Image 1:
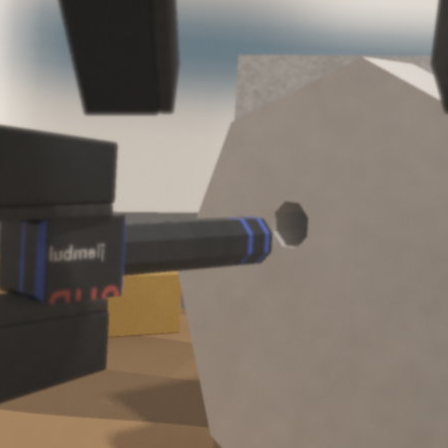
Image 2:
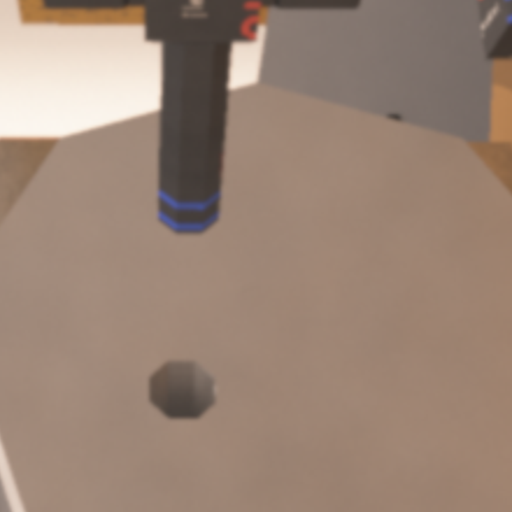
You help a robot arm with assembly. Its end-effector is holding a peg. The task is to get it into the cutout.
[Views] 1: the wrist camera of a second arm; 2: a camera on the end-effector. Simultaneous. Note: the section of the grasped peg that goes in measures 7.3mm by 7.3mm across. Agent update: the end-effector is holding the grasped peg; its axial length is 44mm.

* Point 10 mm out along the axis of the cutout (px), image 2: [184, 341]
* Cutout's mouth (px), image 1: [290, 224]
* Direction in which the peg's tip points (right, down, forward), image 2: [0.00, 0.75, 0.67]
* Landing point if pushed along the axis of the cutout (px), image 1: [337, 234]
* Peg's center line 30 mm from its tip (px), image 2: [197, 15]
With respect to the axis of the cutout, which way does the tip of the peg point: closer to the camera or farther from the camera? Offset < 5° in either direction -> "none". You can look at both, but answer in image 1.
none
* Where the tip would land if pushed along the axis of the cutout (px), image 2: [183, 315]
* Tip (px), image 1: [255, 239]
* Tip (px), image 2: [188, 210]
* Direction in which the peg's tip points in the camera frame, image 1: [0.70, 0.00, 0.71]
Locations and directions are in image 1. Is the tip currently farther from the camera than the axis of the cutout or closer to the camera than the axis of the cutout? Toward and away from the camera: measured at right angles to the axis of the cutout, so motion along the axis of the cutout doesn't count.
Closer
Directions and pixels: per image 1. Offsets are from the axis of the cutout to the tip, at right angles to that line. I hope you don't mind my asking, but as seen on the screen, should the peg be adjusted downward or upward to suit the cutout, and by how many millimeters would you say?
Upward, 2 mm
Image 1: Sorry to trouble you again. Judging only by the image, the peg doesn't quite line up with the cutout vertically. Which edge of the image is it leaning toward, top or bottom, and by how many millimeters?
Bottom, 2 mm
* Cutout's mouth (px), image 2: [182, 389]
